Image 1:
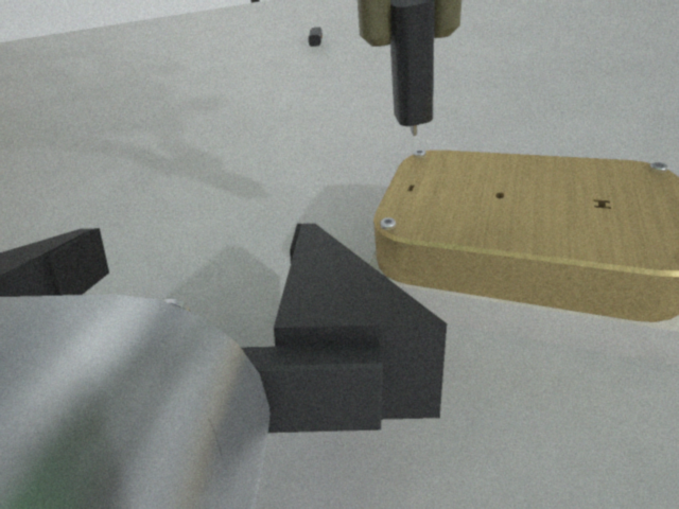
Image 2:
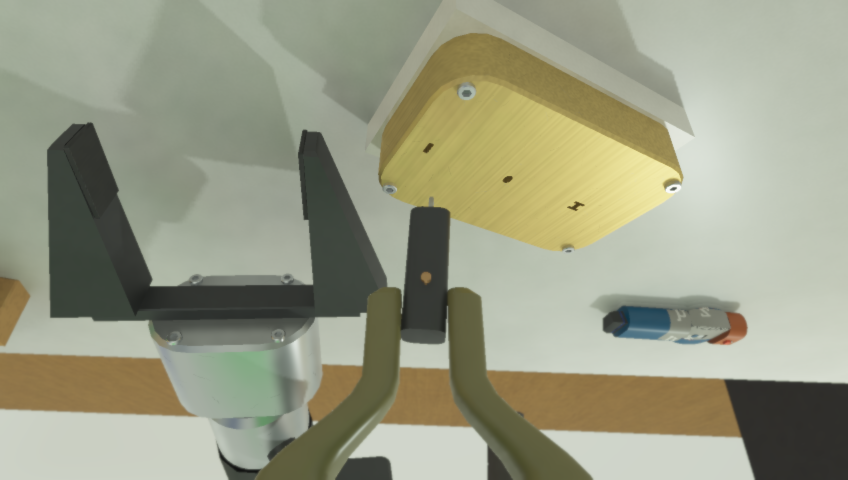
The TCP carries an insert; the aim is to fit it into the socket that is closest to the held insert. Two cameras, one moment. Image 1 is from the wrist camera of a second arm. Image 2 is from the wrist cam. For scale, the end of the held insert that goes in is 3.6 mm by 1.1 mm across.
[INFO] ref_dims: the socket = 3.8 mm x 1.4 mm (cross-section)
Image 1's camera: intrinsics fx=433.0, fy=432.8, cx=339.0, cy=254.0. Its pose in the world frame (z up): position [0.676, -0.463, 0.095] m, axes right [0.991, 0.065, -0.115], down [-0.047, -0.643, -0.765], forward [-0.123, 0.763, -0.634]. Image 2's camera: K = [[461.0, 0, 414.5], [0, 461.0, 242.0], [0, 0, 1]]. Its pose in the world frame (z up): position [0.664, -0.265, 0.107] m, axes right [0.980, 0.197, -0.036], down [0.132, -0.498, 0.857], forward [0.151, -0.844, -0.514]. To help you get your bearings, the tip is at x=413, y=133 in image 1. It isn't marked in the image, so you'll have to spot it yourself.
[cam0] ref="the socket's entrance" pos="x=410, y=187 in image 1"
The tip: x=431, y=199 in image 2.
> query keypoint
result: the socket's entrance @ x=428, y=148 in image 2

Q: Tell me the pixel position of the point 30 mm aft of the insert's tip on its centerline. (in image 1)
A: x=410, y=12
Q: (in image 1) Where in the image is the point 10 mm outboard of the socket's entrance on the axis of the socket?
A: x=410, y=157
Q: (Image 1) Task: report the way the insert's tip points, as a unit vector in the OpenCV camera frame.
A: [0.14, 0.72, 0.68]
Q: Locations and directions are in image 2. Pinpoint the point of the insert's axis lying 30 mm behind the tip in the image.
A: x=423, y=324
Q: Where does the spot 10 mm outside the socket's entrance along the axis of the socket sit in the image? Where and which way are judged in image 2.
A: x=427, y=179
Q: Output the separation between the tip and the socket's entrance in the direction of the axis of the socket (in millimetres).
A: 16.6 mm
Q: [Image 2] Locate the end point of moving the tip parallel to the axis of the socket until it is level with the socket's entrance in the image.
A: x=432, y=146
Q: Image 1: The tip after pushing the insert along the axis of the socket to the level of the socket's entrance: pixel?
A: x=414, y=186
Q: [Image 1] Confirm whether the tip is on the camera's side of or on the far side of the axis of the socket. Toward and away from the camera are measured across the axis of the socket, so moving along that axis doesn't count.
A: far side
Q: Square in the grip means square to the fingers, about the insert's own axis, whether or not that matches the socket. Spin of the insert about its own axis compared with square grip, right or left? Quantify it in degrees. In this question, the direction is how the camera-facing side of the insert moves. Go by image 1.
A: 0°
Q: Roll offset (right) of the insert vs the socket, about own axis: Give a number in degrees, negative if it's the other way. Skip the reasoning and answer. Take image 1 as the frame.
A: 29
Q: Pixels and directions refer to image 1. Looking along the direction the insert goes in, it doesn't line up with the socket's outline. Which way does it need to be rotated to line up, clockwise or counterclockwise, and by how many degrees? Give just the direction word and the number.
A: clockwise 29
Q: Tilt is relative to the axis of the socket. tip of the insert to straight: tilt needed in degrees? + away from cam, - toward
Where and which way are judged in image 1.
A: -4°
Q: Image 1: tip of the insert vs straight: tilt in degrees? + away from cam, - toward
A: +4°
